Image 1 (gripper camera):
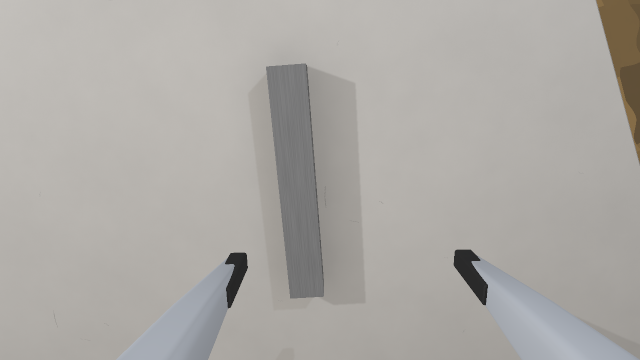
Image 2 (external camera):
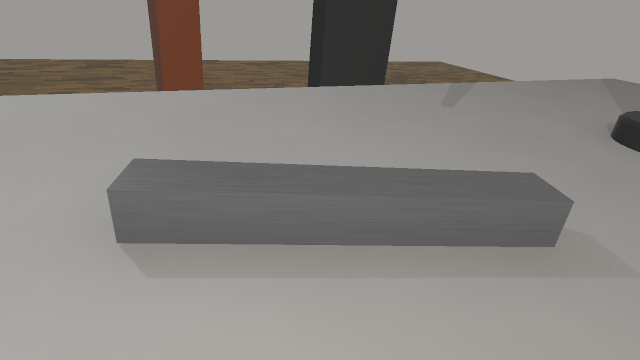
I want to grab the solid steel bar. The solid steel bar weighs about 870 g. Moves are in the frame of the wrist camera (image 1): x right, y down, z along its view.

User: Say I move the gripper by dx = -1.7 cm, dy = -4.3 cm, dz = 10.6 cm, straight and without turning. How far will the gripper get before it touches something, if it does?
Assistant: All the way

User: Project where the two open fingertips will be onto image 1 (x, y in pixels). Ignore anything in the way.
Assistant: (254, 171) and (378, 169)

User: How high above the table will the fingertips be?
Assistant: 1.4 cm

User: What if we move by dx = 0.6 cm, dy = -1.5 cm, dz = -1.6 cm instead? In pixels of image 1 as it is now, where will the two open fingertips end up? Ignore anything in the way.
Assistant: (254, 233) and (483, 229)
